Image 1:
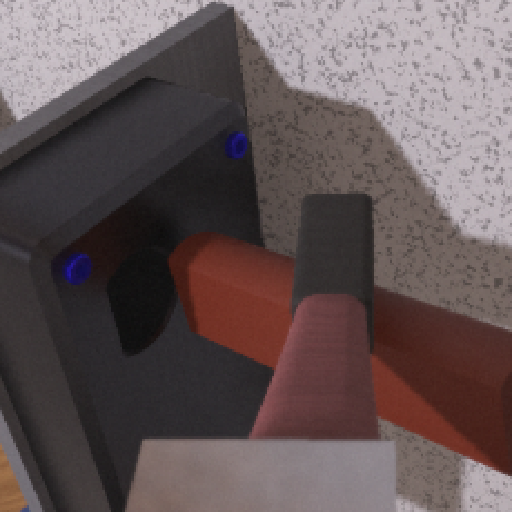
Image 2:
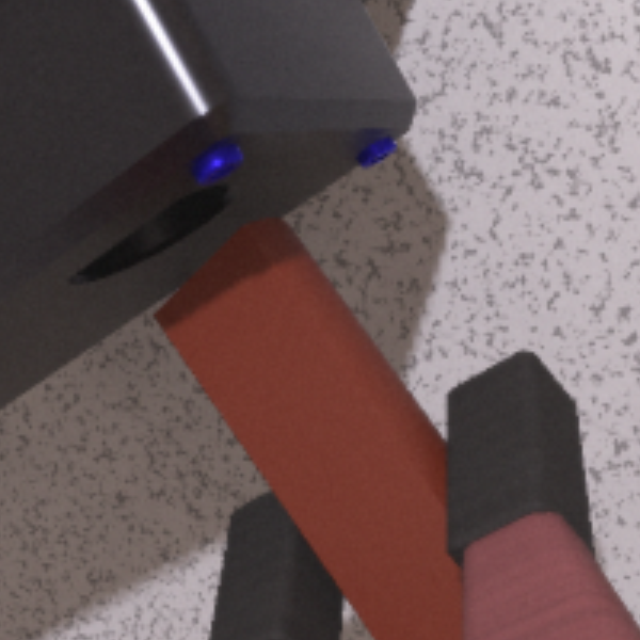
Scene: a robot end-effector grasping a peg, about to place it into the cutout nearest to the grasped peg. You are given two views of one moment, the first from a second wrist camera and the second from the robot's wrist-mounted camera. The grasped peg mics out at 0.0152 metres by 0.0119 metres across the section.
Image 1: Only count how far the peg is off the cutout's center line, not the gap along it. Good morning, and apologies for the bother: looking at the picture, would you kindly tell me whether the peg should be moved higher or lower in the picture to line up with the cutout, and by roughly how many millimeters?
Lower, by 6.4 mm

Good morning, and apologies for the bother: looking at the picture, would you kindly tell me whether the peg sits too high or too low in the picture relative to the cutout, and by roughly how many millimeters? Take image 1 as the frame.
Too high, by 6.4 mm

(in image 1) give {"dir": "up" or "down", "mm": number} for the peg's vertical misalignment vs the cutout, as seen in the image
{"dir": "up", "mm": 6.4}

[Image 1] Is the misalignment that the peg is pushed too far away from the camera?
Yes

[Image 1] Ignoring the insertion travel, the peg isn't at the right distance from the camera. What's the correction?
Bring it closer to the camera.

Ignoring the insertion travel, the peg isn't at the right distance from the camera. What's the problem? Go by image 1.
It's too far from the camera.

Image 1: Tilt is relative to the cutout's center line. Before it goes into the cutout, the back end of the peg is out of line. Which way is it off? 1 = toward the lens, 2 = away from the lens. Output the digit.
1

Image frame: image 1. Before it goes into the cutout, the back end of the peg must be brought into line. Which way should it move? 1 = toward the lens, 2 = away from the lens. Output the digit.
2

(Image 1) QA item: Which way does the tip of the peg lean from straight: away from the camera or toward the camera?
The tip leans 12.4° away from the camera.
